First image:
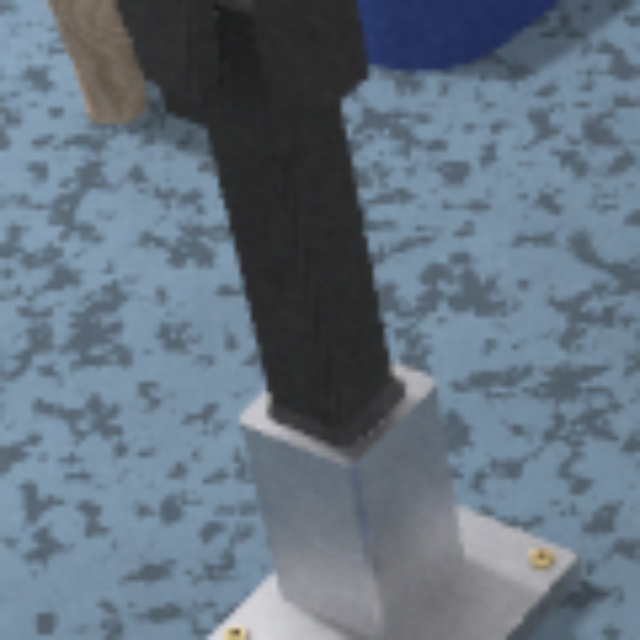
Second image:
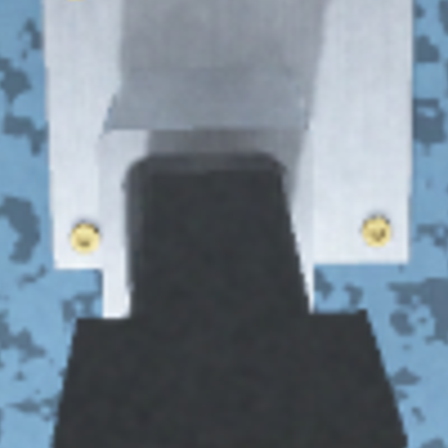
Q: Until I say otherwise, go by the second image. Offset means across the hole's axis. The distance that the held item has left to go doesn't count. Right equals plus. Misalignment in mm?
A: 1.0 mm
